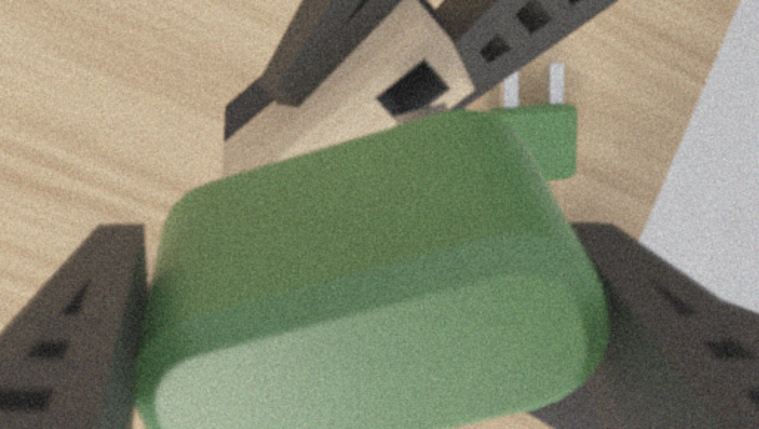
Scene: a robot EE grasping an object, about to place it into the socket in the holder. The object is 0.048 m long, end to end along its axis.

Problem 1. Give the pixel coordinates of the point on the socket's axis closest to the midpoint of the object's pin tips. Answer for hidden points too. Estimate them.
(346, 162)

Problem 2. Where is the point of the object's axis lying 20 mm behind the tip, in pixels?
(345, 223)

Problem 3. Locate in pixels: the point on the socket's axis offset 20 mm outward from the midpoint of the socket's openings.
(357, 224)

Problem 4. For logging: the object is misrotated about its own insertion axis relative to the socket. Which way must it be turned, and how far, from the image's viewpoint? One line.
counterclockwise 23 degrees

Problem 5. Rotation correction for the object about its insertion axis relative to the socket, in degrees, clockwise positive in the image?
-23

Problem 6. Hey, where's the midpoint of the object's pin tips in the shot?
(335, 148)

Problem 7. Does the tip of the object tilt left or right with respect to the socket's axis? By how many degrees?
1 deg right

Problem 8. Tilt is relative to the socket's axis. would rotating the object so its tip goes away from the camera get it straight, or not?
no

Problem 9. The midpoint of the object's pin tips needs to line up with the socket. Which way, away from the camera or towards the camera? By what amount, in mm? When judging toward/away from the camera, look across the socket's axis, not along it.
2.1 mm away

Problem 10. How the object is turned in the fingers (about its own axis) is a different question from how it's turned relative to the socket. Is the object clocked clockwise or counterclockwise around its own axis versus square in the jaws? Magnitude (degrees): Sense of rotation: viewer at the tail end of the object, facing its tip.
18 deg counterclockwise

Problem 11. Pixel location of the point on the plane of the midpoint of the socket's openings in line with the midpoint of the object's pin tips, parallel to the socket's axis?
(333, 134)

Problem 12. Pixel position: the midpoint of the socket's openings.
(343, 147)

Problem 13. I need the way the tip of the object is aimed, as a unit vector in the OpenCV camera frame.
[0.05, -0.48, 0.88]
